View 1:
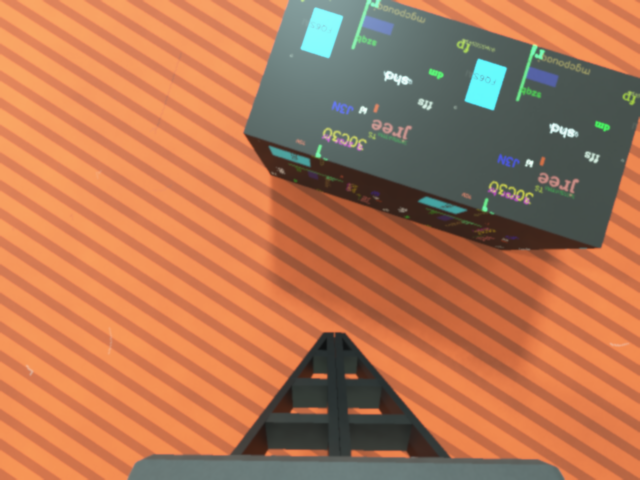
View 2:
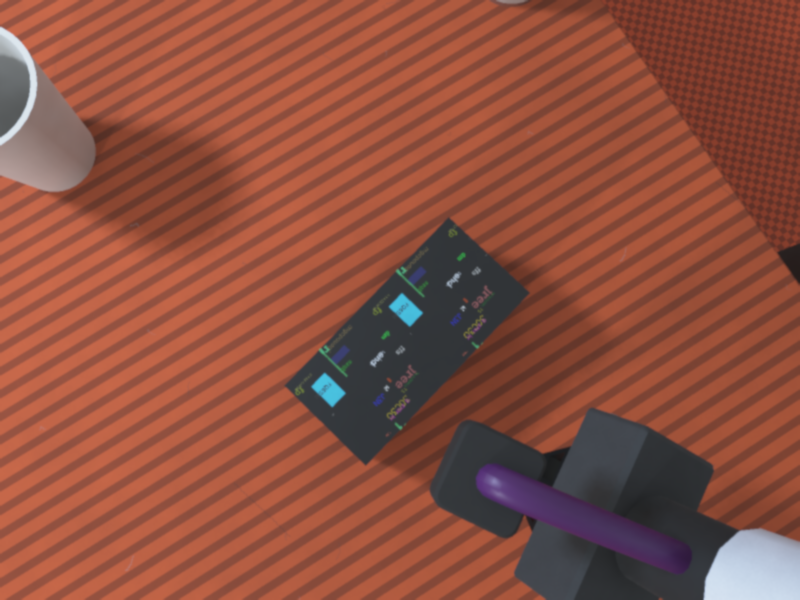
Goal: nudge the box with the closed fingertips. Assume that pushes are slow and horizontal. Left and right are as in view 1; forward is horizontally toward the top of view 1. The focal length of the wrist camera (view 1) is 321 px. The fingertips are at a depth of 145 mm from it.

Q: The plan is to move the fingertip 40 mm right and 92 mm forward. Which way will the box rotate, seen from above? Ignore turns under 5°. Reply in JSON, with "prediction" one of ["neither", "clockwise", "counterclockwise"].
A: {"prediction": "neither"}

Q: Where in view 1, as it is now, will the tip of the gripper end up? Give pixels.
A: (419, 137)

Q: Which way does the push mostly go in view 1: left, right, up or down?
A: up

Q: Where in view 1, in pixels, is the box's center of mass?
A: (420, 138)
